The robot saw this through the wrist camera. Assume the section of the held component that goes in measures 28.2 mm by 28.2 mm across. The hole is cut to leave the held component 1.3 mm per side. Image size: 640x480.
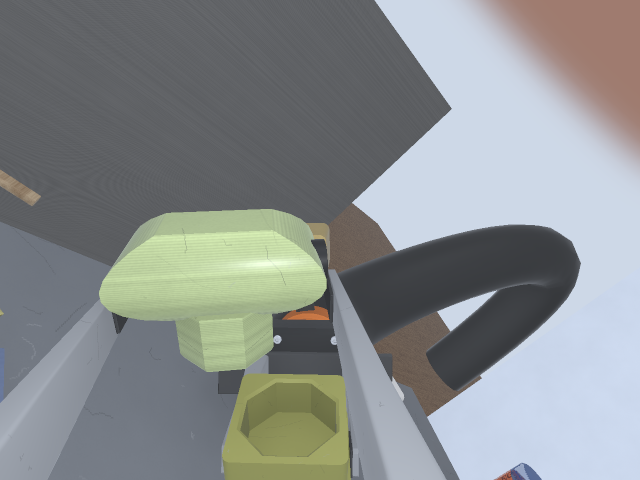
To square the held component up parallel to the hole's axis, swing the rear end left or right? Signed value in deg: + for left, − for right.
0
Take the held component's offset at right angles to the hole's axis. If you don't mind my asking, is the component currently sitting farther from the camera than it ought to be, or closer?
farther
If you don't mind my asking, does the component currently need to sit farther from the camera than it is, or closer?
closer
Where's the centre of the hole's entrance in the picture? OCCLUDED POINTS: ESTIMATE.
[289, 413]
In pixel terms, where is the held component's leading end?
[229, 342]
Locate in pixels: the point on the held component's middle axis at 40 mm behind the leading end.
[217, 227]
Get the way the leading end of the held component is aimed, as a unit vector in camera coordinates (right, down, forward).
[-0.01, 0.91, 0.41]
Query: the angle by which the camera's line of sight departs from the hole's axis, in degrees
44°
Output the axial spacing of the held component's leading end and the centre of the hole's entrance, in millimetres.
24 mm
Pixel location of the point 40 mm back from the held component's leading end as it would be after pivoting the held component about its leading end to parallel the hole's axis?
[217, 227]
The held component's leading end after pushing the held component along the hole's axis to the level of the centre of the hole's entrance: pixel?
[234, 399]
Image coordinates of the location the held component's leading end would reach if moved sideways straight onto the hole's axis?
[288, 354]
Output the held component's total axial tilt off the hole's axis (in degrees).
0°
